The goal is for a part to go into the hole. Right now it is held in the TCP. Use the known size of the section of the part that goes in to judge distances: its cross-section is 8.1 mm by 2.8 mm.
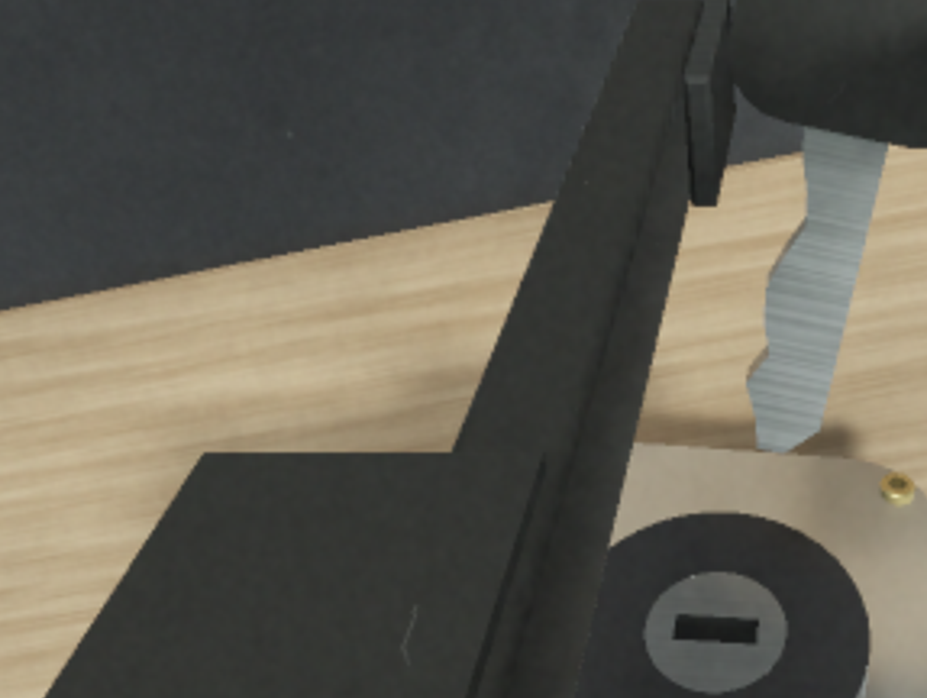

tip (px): (771, 442)
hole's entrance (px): (716, 629)
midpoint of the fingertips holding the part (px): (870, 53)
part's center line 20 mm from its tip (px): (817, 247)
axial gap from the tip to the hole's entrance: 23 mm
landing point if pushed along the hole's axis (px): (754, 631)
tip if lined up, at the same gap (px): (730, 439)
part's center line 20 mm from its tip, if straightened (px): (787, 257)
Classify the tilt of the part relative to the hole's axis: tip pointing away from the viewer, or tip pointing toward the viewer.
toward
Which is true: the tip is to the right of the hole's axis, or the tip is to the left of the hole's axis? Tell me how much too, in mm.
4 mm right
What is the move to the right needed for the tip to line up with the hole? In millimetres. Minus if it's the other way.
-4
